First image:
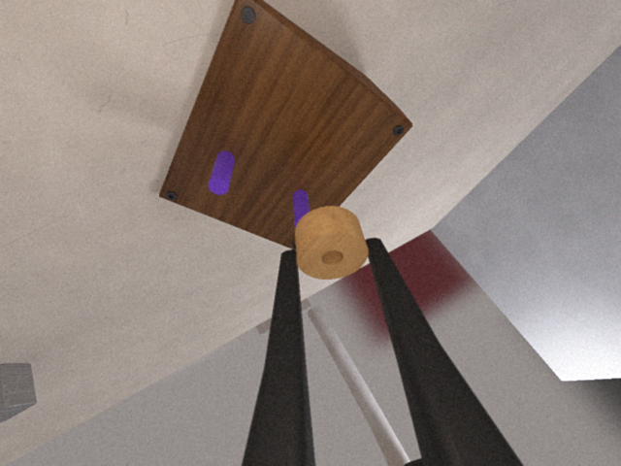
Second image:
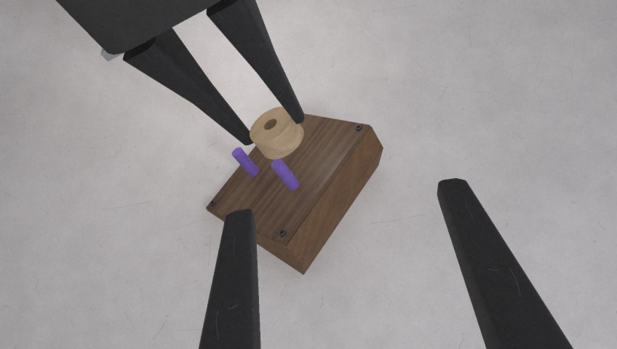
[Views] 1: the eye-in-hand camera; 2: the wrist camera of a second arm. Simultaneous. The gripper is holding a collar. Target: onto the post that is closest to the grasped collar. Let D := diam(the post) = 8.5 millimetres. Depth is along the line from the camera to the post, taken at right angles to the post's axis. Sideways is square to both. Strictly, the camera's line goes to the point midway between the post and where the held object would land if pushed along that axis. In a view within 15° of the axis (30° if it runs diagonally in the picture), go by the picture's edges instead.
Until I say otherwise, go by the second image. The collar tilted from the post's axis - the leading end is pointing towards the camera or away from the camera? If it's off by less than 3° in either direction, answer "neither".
neither
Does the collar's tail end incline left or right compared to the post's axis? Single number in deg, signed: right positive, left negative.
-0.3
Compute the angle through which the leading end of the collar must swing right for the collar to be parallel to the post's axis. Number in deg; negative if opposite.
-0.3
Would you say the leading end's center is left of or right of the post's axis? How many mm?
Right, 12.1 mm
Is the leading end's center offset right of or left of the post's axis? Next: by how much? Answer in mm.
Right, 12.1 mm
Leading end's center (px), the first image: (327, 231)
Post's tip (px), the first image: (302, 224)
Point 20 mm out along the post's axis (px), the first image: (305, 253)
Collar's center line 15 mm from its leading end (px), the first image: (332, 255)
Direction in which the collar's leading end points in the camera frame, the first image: [-0.08, -0.70, 0.71]
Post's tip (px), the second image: (276, 163)
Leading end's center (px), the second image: (283, 141)
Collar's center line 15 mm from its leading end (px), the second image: (271, 125)
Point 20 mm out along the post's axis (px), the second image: (260, 143)
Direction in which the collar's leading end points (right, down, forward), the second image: [0.46, 0.62, 0.64]
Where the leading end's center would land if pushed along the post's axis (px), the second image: (291, 152)
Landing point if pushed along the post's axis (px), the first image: (324, 215)
